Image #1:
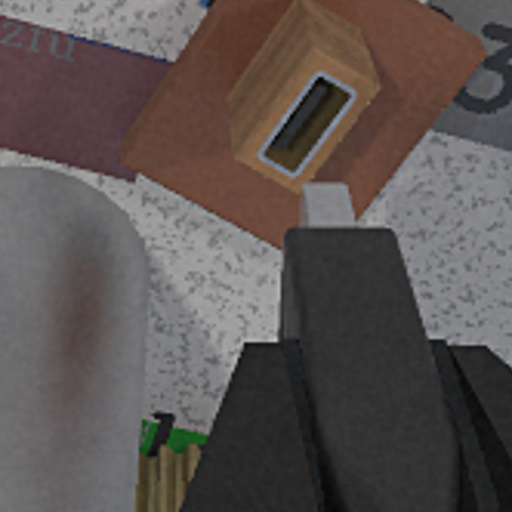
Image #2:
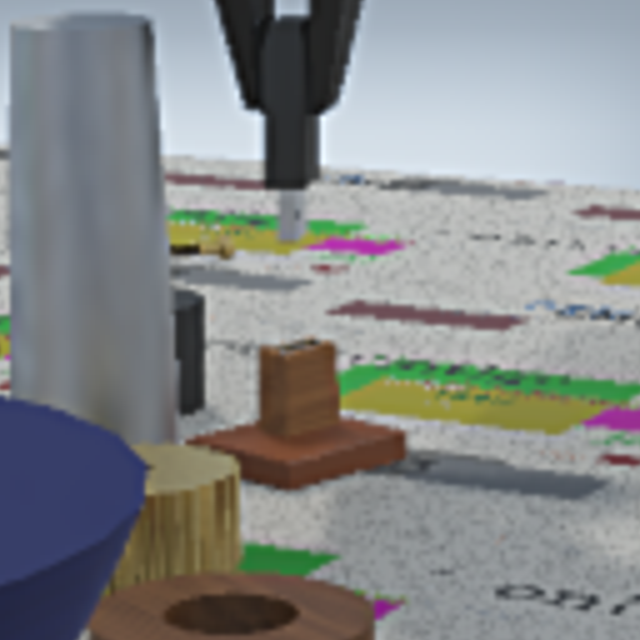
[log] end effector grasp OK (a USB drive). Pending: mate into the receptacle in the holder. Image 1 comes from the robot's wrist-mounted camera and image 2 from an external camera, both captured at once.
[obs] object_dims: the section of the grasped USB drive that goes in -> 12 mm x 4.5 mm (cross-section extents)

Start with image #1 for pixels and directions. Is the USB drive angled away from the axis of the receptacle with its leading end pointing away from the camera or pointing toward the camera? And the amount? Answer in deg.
0°
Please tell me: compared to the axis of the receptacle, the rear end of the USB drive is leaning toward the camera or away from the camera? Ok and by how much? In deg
0°
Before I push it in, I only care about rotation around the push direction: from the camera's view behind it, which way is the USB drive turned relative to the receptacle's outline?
Counterclockwise
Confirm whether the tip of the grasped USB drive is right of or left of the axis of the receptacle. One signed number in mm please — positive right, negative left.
-1
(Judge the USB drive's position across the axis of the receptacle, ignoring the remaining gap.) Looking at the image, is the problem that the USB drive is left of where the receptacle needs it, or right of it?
It's left of it.
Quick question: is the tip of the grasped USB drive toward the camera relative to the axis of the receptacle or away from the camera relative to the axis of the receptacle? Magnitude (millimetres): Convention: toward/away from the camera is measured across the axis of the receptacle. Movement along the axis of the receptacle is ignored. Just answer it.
0 mm
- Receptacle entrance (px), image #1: [306, 125]
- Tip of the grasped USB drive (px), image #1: [321, 235]
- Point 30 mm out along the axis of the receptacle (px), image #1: [334, 255]
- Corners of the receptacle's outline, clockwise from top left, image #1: [319, 75], [352, 94], [294, 173], [261, 154]
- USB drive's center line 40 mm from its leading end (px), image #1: [376, 505]
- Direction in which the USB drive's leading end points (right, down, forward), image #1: [0.01, -0.45, 0.89]
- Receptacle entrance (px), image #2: [297, 345]
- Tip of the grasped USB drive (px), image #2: [292, 236]
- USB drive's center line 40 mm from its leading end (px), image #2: [291, 56]
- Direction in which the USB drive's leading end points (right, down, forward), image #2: [0.02, 0.92, 0.38]
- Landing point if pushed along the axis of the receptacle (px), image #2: [293, 346]
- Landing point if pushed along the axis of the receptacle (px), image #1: [299, 128]
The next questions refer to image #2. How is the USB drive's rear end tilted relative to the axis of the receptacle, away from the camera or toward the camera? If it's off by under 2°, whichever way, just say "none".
none
